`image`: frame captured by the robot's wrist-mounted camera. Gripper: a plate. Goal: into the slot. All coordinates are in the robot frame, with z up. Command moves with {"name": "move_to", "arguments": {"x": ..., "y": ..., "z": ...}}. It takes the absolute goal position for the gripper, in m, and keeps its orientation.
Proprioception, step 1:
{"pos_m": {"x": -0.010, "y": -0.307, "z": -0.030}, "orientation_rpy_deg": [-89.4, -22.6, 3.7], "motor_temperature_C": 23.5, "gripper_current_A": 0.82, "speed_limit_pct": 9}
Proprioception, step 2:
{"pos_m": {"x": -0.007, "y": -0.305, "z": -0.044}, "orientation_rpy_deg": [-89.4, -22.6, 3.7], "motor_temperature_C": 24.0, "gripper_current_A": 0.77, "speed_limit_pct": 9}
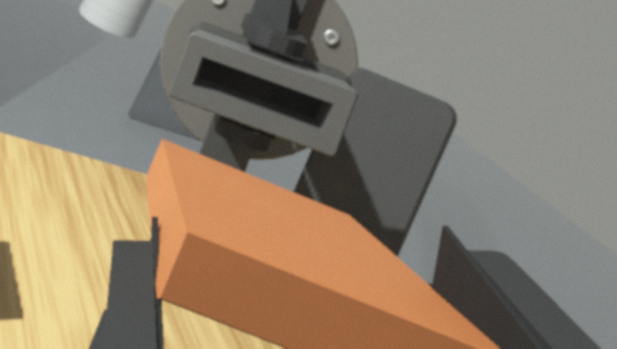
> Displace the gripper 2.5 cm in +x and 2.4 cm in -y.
{"name": "move_to", "arguments": {"x": 0.018, "y": -0.329, "z": -0.044}}
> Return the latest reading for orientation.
[-89.4, -22.6, 3.7]
